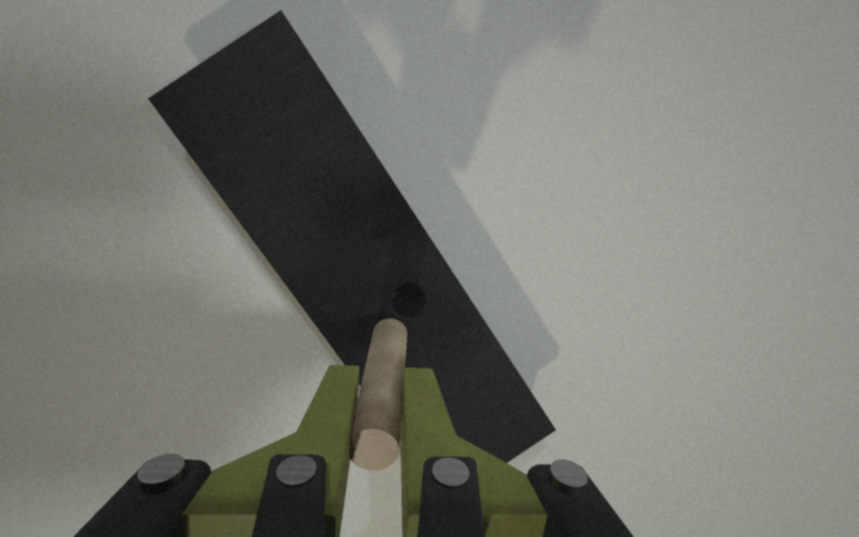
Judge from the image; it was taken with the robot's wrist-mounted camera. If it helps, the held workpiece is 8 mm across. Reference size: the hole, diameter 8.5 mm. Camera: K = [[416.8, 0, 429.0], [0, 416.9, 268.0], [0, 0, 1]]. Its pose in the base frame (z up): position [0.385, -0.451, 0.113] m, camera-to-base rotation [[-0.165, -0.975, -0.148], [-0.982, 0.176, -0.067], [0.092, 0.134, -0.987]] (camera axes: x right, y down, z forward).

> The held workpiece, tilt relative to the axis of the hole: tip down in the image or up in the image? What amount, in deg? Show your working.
Tip at [390, 333]
30 mm back along its center line: [377, 418]
If it were straight, that would be at [389, 385]
The difference has a component of 33.8 px down in the image
At about 5.61 px/mm, that's 33.8 / 5.61 = 6.0 mm
Its back end leans asin(6.0 / 30) = 12° that way, so its tip points up in the image
Answer: Up, 12 degrees

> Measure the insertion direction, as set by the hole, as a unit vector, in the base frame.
[0.00, 0.00, -1.00]

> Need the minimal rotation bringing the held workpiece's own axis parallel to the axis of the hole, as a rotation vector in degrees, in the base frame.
[6, 11, 0]

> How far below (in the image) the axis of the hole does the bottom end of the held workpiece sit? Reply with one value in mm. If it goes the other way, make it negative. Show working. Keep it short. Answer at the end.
Tip at [390, 333], hole at [408, 301]
Gap along the axis ≈ 3.4 mm
Pushed straight in, it lands at [390, 329]
Its miss has a component of 28.2 px down in the image
Scale that way ≈ 3.97 px/mm
Offset = 28.2 / 3.97 = 7.1 mm
Answer: 7.1

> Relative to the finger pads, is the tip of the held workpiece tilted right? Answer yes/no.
Yes

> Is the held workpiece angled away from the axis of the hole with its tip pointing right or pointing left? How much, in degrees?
Right, 4 degrees
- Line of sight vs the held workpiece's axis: 29 degrees
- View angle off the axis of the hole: 12 degrees
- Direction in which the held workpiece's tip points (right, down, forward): [-0.02, -0.33, 0.94]
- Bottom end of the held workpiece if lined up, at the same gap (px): [408, 304]
